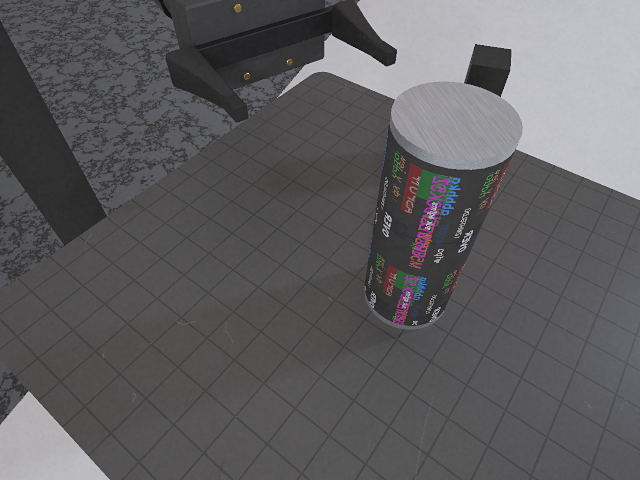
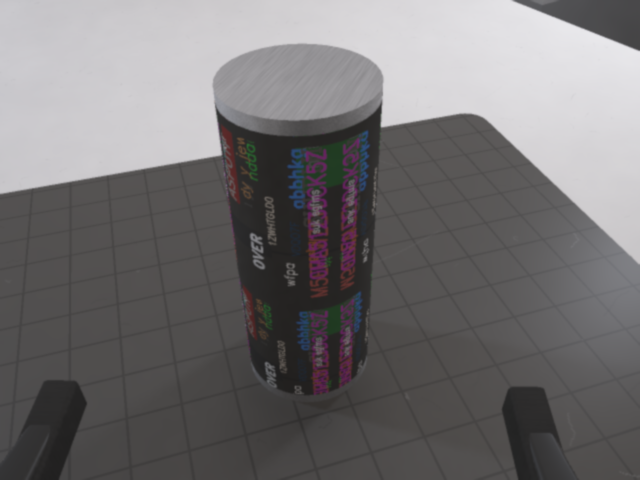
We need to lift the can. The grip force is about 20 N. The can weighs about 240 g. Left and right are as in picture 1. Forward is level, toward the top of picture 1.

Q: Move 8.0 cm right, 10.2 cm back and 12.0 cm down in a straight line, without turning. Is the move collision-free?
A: No.
